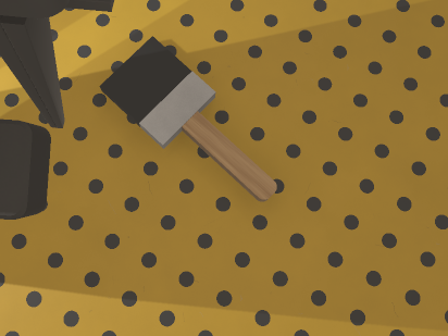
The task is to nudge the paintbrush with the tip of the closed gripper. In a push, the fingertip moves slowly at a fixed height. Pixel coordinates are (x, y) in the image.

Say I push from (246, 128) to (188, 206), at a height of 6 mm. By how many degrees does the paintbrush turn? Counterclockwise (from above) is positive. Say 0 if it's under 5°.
-38
